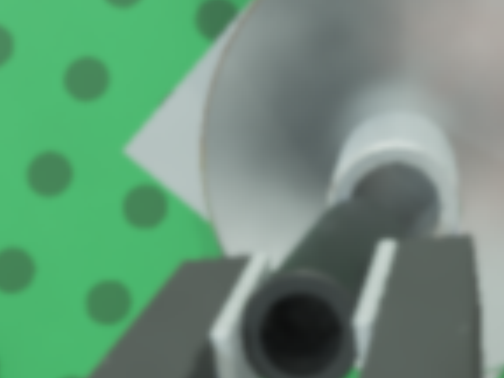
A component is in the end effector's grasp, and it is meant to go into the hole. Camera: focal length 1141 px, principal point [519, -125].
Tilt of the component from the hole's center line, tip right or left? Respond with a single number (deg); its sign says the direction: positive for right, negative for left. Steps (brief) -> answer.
Tip at [359, 246]
20 mm back along its center line: [321, 303]
If it were straight, that would be at [349, 301]
The difference has a component of 28.1 px left
At about 10.17 px/mm, that's 28.1 / 10.17 = 2.8 mm
Its tail end leans asin(2.8 / 20) = 8° that way, so its tip points right
Answer: 8

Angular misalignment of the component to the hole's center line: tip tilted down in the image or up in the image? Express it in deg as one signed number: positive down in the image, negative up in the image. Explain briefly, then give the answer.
Tip at [359, 246]
20 mm back along its center line: [321, 303]
If it were straight, that would be at [349, 301]
The difference has a component of 1.4 px down in the image
At about 10.24 px/mm, that's 1.4 / 10.24 = 0.1 mm
Its tail end leans asin(0.1 / 20) = 0° that way
Answer: 0

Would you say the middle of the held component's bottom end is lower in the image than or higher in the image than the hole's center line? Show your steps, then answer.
Tip at [359, 246], hole at [394, 210]
Gap along the axis ≈ 8.8 mm
Pushed straight in, it lands at [362, 227]
Its miss has a component of 16.1 px down in the image
Scale that way ≈ 8.13 px/mm
Offset = 16.1 / 8.13 = 2.0 mm
Answer: lower
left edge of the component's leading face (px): [310, 246]
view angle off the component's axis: 19°
